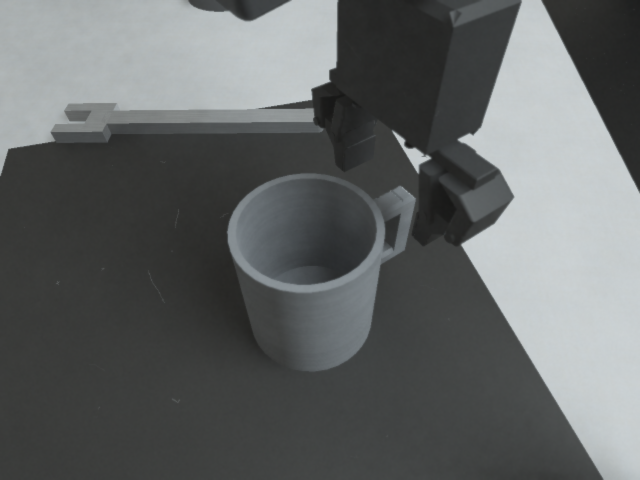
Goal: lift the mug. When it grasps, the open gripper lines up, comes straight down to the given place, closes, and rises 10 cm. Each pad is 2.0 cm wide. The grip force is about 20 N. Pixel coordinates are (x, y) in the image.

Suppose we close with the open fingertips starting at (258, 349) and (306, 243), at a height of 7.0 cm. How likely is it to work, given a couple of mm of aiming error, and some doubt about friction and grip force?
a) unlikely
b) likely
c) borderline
b
